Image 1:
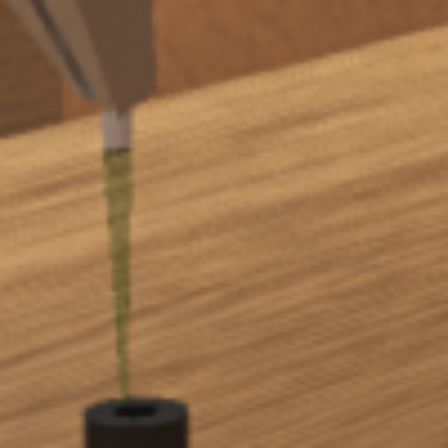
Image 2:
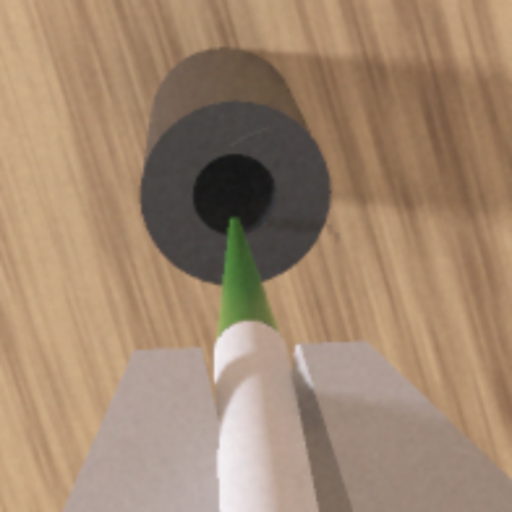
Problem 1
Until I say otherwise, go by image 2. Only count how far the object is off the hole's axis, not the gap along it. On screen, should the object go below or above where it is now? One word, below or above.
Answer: above
